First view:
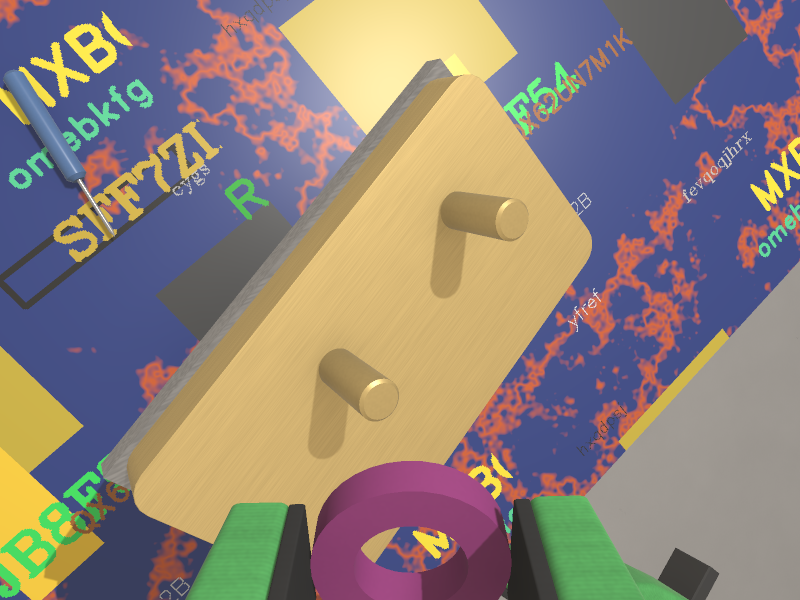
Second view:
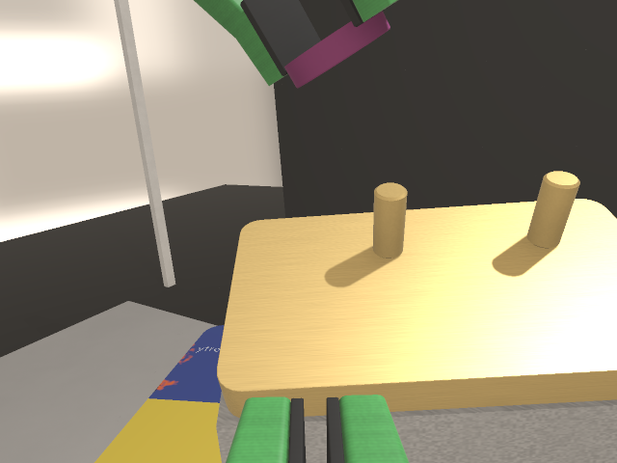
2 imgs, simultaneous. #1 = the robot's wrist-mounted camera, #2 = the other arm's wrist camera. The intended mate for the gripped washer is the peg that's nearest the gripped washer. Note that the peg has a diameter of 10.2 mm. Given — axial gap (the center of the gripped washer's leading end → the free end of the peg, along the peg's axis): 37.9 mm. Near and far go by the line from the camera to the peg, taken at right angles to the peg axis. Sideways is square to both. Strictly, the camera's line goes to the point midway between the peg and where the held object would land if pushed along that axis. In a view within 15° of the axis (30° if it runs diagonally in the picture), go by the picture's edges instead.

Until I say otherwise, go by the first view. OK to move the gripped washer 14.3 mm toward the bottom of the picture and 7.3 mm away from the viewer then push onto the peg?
Not yet. That move goes the wrong way. Swing the gripped washer's tail end 29° toward the top of the picture and 13° away from the viewer, pivoting on its leading end. Shift the gripped washer 14.3 mm toward the top of the picture and 7.3 mm away from the viewer. Then slide it straight on.
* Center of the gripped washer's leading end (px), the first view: [410, 534]
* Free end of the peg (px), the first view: [381, 401]
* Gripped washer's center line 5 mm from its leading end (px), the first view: [410, 560]
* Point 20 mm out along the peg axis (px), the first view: [430, 439]
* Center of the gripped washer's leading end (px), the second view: [342, 59]
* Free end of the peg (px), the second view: [390, 189]
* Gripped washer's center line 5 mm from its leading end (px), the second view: [333, 42]
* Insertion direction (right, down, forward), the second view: [0.07, 0.79, 0.61]
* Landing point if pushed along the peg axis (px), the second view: [345, 178]
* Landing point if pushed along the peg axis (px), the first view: [316, 433]
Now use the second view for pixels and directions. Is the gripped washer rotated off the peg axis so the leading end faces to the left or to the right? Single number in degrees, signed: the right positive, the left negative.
29
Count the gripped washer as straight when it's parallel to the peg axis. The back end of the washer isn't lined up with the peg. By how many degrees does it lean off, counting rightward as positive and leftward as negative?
-29°
